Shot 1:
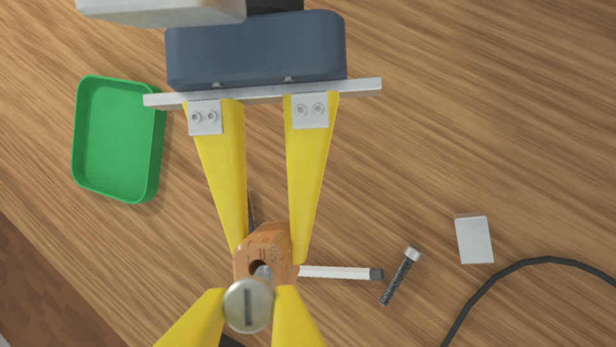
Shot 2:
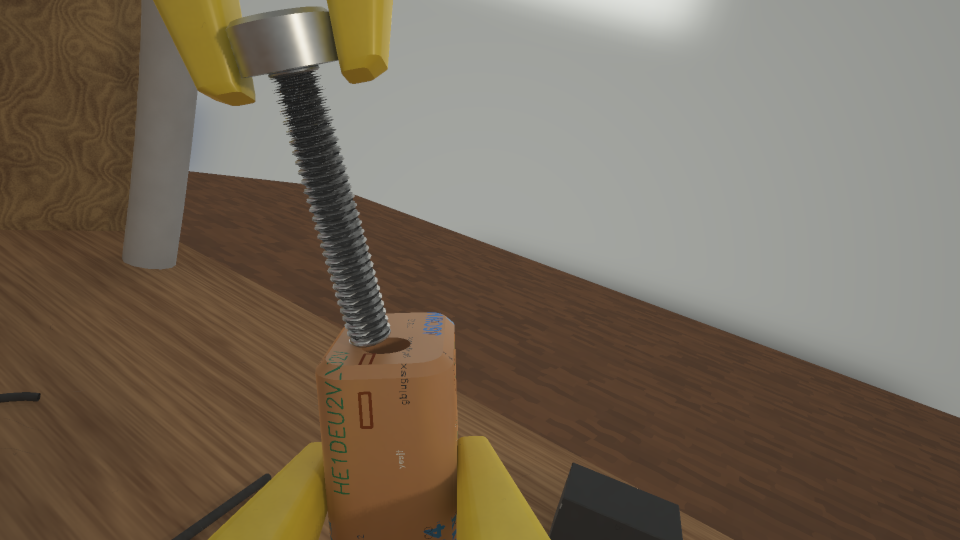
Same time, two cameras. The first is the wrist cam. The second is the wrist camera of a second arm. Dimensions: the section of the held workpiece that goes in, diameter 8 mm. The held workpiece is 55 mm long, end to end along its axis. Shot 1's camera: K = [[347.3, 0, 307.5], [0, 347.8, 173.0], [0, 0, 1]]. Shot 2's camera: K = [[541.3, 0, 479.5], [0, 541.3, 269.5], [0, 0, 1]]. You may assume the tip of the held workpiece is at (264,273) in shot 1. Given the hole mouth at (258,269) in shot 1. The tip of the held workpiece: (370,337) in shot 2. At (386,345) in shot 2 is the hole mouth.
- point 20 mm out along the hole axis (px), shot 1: (245,287)
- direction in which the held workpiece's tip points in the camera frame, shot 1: [-0.04, 0.11, 0.99]
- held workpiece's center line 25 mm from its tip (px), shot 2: (333,209)
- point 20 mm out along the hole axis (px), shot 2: (379,237)
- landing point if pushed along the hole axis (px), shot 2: (371,342)
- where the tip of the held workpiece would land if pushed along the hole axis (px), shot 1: (265,273)
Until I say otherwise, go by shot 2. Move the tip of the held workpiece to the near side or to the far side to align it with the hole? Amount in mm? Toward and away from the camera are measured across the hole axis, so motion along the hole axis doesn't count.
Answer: 2 mm to the near side
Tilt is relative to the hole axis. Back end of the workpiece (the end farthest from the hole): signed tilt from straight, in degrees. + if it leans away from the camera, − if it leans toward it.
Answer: -9°
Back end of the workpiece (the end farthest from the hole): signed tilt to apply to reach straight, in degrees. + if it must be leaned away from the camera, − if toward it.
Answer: 9°
